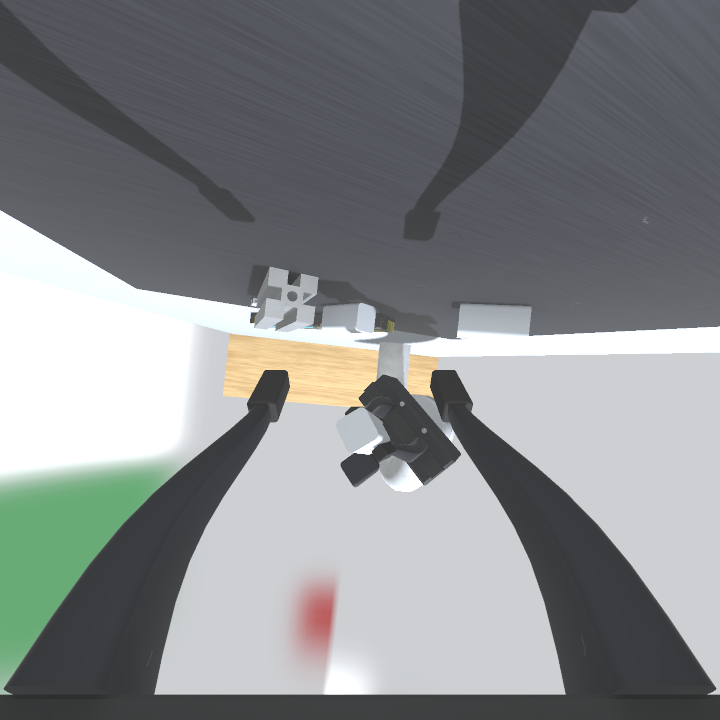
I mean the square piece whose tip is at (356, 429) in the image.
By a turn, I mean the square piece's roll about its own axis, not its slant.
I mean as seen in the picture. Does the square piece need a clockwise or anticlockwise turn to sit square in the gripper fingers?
anticlockwise
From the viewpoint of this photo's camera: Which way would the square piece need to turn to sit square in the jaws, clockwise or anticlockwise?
anticlockwise
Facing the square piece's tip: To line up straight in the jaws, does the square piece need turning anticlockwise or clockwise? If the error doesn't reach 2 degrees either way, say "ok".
anticlockwise
